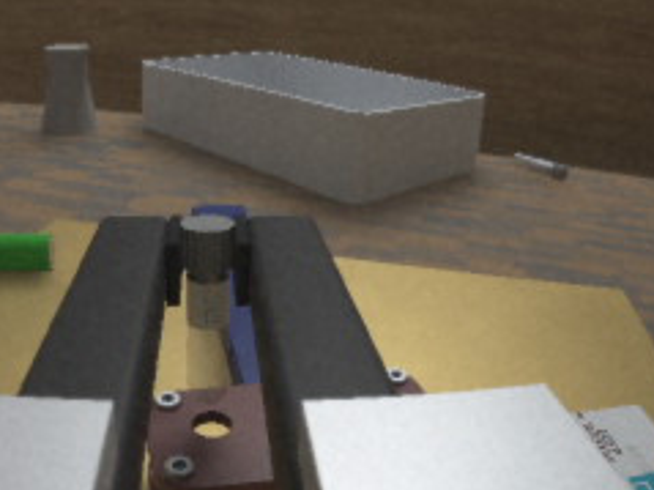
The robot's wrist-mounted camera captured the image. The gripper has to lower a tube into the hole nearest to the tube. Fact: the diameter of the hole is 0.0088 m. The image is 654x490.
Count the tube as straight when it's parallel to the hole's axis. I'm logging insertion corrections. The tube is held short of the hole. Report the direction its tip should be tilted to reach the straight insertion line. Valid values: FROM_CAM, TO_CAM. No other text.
FROM_CAM

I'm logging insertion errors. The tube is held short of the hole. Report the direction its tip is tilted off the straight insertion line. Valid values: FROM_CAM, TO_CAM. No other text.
TO_CAM

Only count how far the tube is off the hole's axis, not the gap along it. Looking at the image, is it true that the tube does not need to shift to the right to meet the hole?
No

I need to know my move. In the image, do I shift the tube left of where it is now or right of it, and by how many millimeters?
Right of it, 1 mm

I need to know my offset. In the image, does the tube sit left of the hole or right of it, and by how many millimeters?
Left of it, 1 mm
